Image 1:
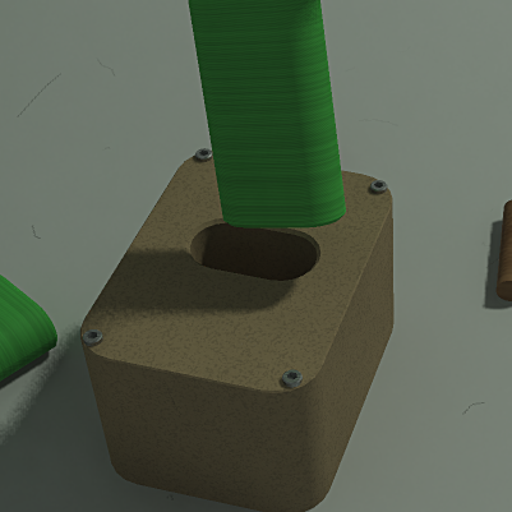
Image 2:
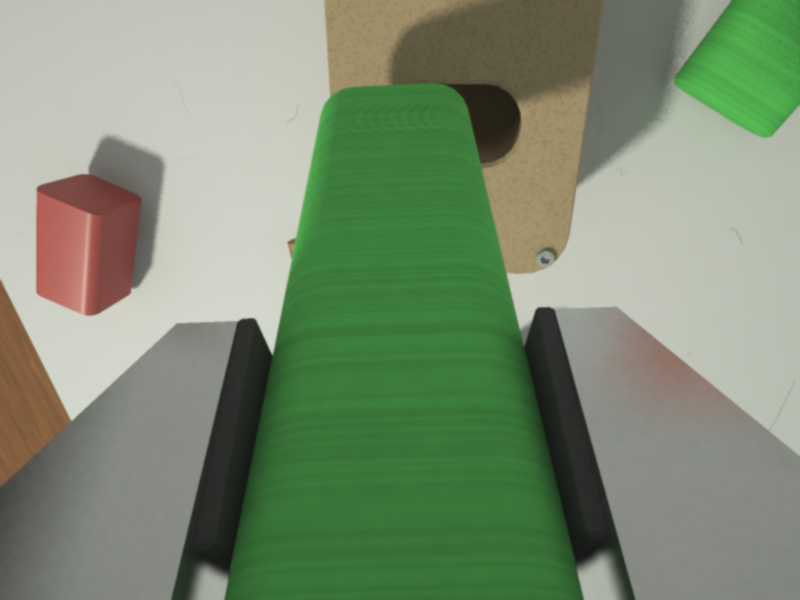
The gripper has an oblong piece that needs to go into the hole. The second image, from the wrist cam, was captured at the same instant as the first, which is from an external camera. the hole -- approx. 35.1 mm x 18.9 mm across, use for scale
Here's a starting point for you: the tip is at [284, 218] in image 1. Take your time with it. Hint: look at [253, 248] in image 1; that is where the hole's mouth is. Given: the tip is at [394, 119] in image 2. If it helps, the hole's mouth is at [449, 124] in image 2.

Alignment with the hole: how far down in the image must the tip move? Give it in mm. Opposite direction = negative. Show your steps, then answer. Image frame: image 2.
Tip at [394, 119], hole at [449, 124]
Gap along the axis ≈ 15.4 mm
Pushed straight in, it lands at [406, 113]
Its miss has a component of 10.7 px up in the image
Scale that way ≈ 4.21 px/mm
Offset = 10.7 / 4.21 = 2.5 mm
So: +2.5
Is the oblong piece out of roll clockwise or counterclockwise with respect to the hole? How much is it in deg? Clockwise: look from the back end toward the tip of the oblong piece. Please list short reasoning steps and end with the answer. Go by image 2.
Across its tip, its midline runs from [327, 122] to [461, 117]
Matched to the hole, that would run from [327, 122] to [461, 117]
So it's rolled about 0°
So: 0°
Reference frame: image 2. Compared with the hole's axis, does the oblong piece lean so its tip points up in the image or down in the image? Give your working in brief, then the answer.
Tip at [394, 119]
50 mm back along its center line: [396, 271]
If it were straight, that would be at [318, 159]
The difference has a component of 115.4 px down in the image
At about 6.6 px/mm, that's 115.4 / 6.6 = 17.5 mm
Its back end leans asin(17.5 / 50) = 20° that way, so its tip points up in the image
So: Up
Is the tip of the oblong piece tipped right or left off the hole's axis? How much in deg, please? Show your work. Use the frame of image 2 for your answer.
Tip at [394, 119]
50 mm back along its center line: [396, 271]
If it were straight, that would be at [318, 159]
The difference has a component of 66.2 px right
At about 6.58 px/mm, that's 66.2 / 6.58 = 10.1 mm
Its back end leans asin(10.1 / 50) = 12° that way, so its tip points left
So: Left, 12°
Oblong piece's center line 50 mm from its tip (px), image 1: [257, 25]
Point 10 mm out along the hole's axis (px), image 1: [250, 220]
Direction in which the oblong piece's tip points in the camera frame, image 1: [0.08, 0.92, 0.39]
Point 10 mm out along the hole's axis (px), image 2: [444, 130]
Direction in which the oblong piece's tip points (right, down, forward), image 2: [-0.02, -0.72, 0.69]
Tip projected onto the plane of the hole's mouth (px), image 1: [288, 262]
